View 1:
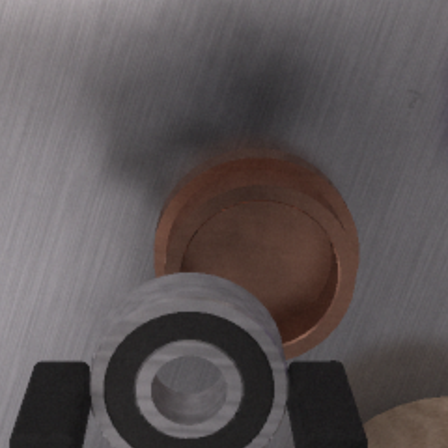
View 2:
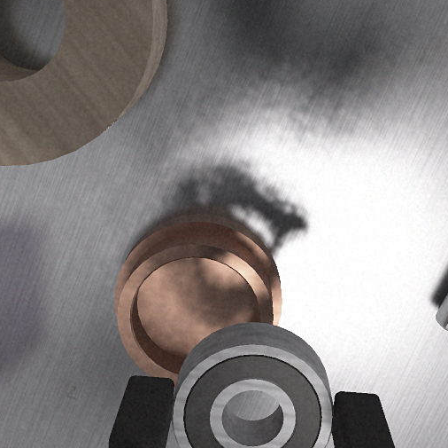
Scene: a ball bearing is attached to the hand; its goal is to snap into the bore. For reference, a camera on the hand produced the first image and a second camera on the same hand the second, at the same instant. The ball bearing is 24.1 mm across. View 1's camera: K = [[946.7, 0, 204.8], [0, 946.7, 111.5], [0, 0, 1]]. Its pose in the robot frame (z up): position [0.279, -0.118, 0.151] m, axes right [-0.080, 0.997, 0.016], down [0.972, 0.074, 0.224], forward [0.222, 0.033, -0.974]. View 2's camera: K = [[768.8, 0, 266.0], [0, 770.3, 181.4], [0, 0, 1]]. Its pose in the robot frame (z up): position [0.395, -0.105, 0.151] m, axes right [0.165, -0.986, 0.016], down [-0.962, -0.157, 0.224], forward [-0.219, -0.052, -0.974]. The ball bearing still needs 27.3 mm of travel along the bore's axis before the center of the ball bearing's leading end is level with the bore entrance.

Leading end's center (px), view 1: (189, 361)
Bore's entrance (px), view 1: (260, 276)
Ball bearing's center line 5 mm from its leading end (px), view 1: (189, 381)
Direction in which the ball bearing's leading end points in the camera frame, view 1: [-0.02, -0.22, 0.97]
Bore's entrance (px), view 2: (195, 319)
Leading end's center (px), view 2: (252, 394)
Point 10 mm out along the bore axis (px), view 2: (191, 341)
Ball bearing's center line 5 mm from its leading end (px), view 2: (252, 410)
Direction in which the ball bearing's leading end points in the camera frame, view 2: [-0.02, -0.22, 0.97]
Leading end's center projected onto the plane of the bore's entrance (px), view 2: (253, 323)
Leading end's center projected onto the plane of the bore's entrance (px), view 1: (189, 276)
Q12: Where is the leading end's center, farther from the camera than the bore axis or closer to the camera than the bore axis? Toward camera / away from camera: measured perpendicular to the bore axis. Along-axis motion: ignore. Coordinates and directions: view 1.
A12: Closer
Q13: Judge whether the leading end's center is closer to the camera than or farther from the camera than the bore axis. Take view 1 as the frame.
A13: Closer
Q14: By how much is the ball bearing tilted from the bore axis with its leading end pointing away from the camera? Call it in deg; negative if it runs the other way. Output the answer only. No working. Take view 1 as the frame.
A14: 0
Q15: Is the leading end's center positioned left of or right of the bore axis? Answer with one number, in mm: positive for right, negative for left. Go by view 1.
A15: -11.0
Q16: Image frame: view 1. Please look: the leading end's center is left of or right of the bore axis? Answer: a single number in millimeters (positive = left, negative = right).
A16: 11.0
